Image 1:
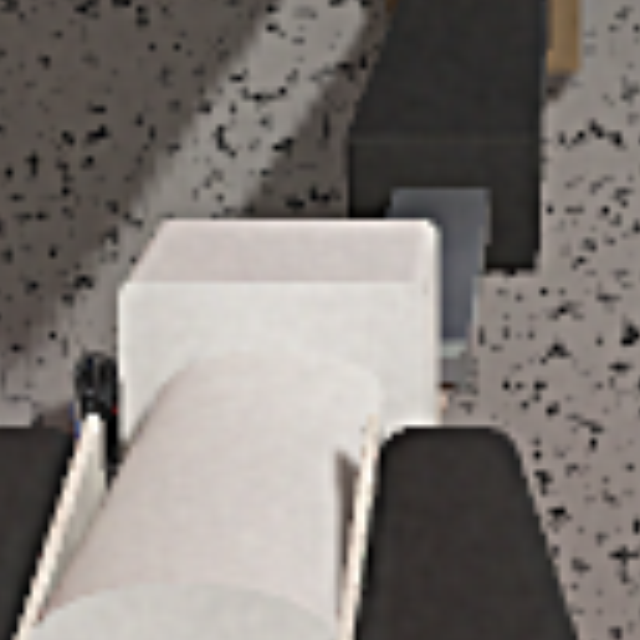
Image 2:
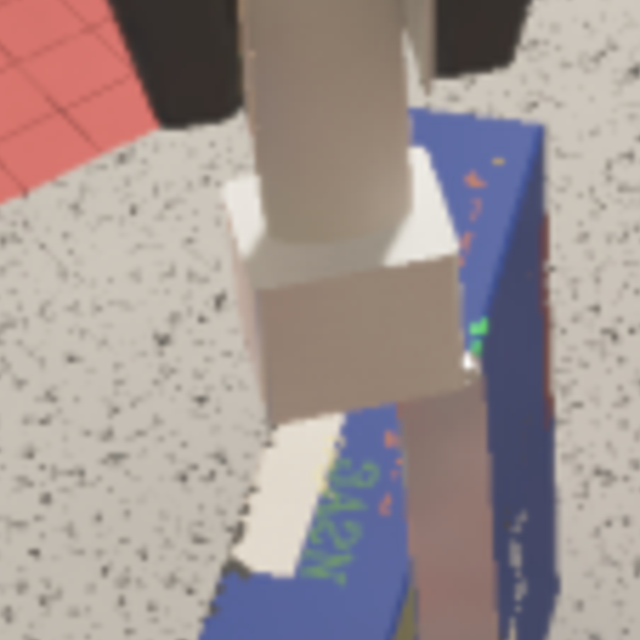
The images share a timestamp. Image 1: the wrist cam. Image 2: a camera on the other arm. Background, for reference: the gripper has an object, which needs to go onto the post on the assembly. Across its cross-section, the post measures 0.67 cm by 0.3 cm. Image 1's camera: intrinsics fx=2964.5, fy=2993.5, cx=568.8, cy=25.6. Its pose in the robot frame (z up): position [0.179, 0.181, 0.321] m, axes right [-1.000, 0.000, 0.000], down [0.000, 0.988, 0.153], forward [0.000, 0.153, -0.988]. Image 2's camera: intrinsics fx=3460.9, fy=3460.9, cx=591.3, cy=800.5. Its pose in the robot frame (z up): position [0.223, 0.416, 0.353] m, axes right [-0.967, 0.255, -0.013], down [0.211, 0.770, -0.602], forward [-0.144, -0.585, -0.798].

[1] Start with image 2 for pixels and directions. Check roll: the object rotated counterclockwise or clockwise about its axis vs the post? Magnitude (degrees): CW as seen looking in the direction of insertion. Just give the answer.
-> 0°

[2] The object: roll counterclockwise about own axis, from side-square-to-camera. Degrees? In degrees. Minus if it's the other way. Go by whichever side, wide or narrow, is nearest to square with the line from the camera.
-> +8
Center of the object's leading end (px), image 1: [298, 323]
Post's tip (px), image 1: [409, 371]
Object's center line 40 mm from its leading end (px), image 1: [216, 555]
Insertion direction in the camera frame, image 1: [0.00, -0.15, 0.99]
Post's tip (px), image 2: [438, 367]
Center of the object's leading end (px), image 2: [352, 356]
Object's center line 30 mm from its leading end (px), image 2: [324, 63]
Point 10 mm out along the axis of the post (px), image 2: [432, 275]
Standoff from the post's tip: 0.1 mm
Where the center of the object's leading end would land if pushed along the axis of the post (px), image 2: [352, 357]
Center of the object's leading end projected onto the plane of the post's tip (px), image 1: [298, 322]
